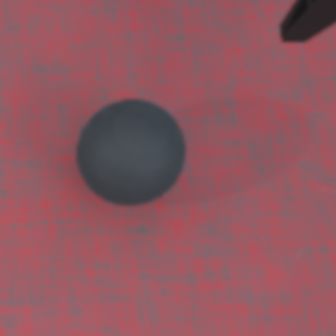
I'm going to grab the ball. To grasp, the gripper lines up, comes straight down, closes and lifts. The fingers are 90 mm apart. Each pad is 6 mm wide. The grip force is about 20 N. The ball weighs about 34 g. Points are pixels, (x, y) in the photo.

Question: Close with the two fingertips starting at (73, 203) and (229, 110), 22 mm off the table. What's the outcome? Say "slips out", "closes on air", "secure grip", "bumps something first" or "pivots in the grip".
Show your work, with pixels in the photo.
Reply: Way in: clear.
The fingers overlap it by 26 mm from their tips.
Width at the pads: 46 mm
Once gripped, the pads press on it about 10° from head-on.
Weight: about 34 g
Center of mass: (130, 153), 6 mm horizontally from the middle of where it's gripped
The pads can hold that.
Answer: secure grip
